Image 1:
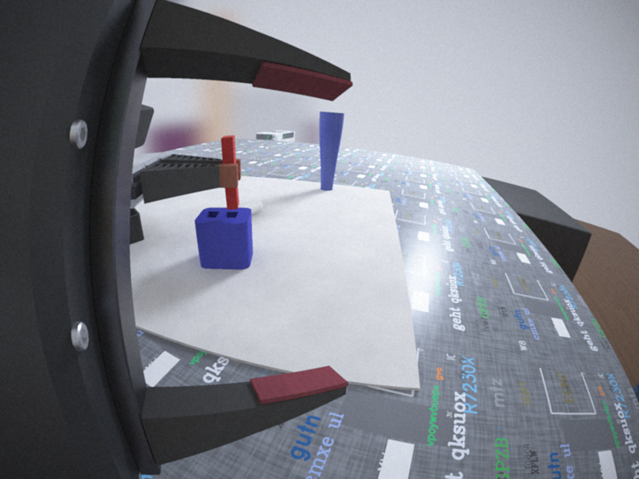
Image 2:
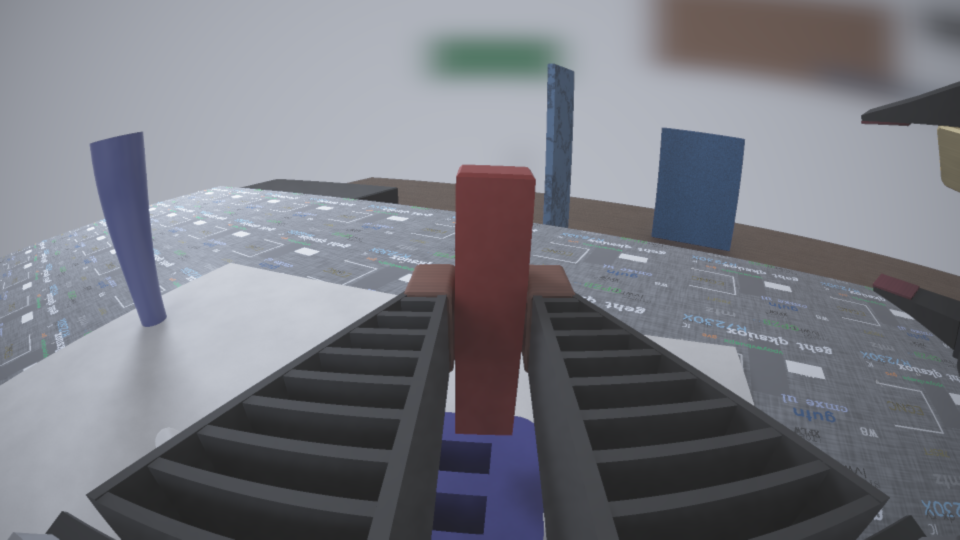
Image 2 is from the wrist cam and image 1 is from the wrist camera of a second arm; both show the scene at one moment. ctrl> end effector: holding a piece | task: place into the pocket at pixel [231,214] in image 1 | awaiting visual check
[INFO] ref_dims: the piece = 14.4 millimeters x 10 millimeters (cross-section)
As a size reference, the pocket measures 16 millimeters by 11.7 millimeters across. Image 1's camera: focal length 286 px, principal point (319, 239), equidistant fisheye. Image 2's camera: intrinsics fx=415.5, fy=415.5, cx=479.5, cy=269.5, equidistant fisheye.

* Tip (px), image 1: (233, 207)
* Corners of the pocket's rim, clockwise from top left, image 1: (226, 211), (238, 211), (235, 217), (223, 217)
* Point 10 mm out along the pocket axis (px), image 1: (230, 204)
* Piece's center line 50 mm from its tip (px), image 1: (228, 153)
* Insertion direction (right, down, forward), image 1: [-0.06, 0.90, 0.43]
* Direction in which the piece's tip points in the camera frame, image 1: [-0.02, 0.88, 0.47]
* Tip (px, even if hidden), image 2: (483, 422)
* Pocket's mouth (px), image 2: (460, 456)
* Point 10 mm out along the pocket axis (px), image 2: (459, 430)
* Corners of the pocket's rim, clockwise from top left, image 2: (435, 439), (492, 443), (489, 474), (427, 469)
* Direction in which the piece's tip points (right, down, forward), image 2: [-0.03, 0.91, 0.41]
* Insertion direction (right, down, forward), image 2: [0.00, 0.93, 0.37]
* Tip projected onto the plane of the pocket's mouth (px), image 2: (483, 448)
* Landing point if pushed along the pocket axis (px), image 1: (233, 216)
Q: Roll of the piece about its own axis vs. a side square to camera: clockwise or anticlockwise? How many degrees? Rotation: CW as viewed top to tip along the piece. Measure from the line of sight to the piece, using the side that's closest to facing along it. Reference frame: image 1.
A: Can't tell exactly from this view: somewhere between 13° clockwise and 17° anticlockwise. I'd look again from closer, or from another side.
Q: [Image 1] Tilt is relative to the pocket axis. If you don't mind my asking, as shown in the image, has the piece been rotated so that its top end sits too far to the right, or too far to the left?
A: Its top end sits 3° too far to the left.
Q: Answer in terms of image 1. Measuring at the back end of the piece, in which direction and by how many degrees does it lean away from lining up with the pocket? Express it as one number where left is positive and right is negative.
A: +3°
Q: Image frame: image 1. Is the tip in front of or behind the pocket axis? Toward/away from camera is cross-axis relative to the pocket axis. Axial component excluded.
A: In front
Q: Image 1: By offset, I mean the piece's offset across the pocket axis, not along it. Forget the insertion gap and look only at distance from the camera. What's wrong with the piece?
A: Too close to the camera.
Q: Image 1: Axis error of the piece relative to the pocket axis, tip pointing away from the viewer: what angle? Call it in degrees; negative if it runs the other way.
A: +1
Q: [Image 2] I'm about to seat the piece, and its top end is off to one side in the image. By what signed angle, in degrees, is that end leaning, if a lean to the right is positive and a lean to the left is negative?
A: 2°
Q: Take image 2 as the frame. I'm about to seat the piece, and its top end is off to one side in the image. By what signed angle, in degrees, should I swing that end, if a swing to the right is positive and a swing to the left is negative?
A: -2°
